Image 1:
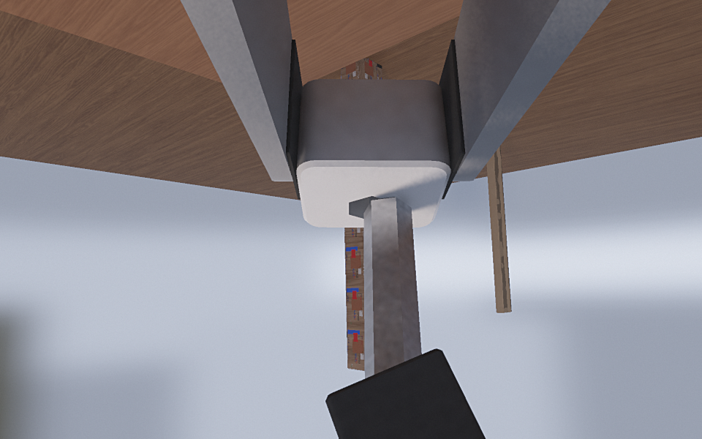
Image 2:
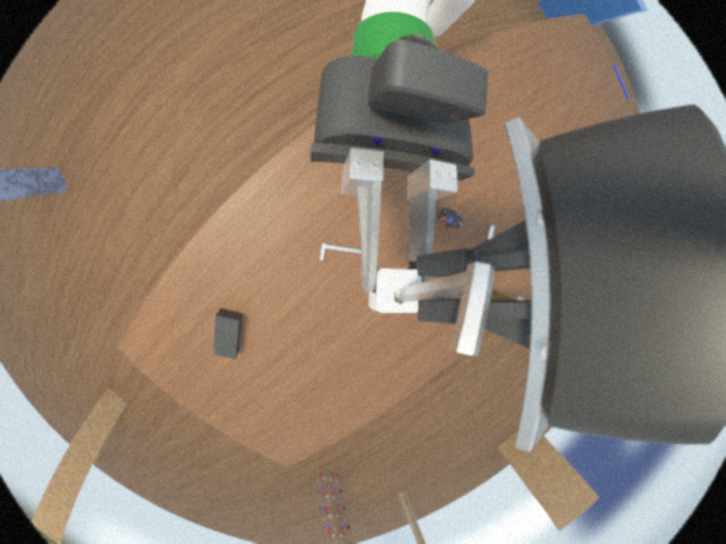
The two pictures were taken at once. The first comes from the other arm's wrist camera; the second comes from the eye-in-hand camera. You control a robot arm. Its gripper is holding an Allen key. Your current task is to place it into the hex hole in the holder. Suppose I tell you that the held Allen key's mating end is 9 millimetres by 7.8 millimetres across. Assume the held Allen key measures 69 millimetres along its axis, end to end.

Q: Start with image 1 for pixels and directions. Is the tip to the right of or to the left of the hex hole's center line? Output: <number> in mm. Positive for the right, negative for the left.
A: +3
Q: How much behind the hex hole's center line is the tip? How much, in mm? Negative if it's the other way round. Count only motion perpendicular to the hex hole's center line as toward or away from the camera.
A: -1
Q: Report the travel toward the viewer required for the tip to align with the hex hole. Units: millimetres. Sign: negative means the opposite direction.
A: -1
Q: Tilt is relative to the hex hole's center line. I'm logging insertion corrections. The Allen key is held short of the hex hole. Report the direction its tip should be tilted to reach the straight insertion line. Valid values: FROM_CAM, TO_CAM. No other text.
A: TO_CAM
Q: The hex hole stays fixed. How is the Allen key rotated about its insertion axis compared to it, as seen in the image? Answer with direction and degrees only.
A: clockwise 16 degrees
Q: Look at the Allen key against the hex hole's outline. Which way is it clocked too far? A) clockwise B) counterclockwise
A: A
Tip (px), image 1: (387, 208)
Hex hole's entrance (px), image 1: (370, 208)
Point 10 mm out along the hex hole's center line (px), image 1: (372, 257)
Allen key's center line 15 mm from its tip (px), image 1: (390, 281)
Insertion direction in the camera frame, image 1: [0.00, -0.88, 0.47]
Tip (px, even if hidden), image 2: (406, 294)
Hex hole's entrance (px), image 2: (400, 296)
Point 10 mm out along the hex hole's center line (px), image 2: (407, 297)
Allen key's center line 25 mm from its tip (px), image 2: (426, 291)
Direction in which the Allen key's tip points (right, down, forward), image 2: [-0.18, 0.13, 0.98]
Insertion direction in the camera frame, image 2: [-0.19, 0.04, 0.98]
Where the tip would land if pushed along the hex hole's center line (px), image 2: (405, 294)
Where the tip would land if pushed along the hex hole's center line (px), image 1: (387, 206)
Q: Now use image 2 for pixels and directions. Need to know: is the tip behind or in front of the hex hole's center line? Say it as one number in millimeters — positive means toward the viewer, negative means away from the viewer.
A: -3
